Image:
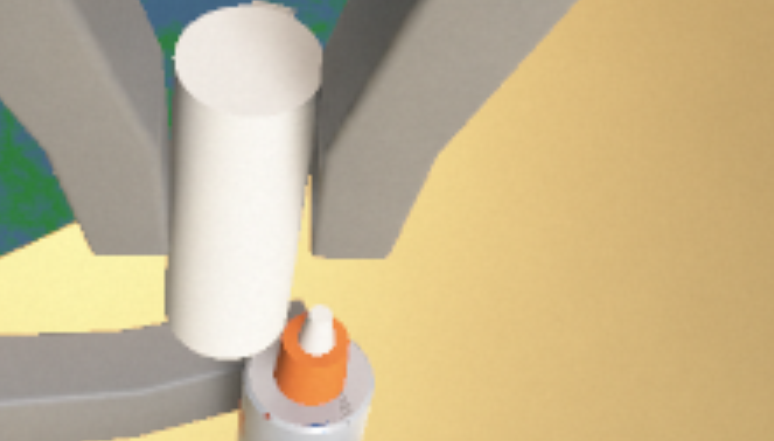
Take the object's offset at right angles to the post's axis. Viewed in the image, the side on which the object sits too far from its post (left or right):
Left
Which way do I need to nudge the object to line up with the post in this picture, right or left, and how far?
Right, 10.8 mm
